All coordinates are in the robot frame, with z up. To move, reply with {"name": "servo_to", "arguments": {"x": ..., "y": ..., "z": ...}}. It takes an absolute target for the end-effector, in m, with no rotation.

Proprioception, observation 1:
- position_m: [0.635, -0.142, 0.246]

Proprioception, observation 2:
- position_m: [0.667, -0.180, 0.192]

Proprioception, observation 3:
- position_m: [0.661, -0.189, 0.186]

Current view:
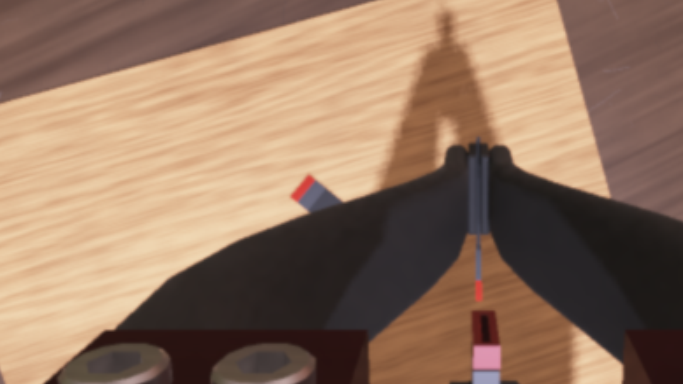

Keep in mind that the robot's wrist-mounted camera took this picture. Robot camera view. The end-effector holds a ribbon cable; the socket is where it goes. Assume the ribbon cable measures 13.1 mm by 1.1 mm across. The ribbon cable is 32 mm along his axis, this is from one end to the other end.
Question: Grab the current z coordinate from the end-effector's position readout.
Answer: 0.186

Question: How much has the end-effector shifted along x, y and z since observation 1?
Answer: [0.026, -0.047, -0.060]

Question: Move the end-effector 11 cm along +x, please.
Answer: {"name": "servo_to", "arguments": {"x": 0.771, "y": -0.189, "z": 0.186}}
